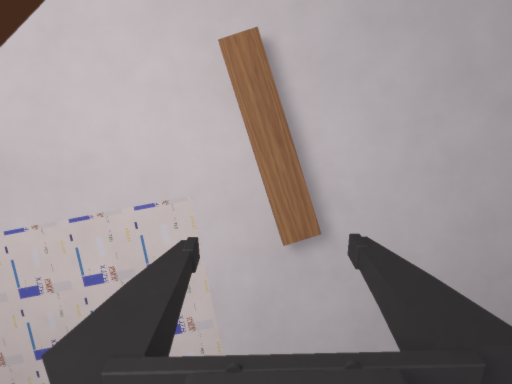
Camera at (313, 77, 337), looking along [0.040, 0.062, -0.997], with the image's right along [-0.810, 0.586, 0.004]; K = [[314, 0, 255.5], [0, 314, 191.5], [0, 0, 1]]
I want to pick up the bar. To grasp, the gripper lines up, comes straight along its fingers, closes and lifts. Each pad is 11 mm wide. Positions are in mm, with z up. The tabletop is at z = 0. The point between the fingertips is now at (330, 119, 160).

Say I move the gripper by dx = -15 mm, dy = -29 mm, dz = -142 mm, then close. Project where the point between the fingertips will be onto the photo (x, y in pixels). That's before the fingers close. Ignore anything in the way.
(260, 180)

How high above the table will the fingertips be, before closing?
18 mm

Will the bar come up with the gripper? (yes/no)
no

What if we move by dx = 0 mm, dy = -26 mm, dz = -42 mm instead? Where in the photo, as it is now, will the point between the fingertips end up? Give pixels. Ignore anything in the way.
(248, 202)

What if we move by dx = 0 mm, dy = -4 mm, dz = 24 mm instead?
(272, 252)

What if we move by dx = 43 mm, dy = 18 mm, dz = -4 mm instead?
(232, 311)

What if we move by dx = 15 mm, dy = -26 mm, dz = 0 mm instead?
(225, 225)
